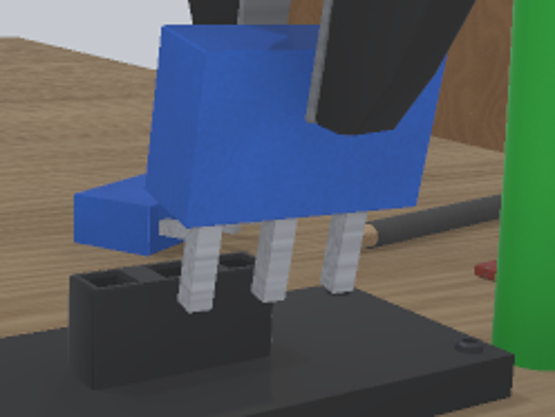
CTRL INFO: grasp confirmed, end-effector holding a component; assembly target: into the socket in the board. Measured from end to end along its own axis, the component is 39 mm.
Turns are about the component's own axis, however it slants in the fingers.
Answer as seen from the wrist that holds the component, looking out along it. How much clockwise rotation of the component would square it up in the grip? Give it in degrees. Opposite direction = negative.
-11
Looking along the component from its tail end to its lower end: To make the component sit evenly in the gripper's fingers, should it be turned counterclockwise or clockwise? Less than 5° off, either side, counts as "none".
Counterclockwise
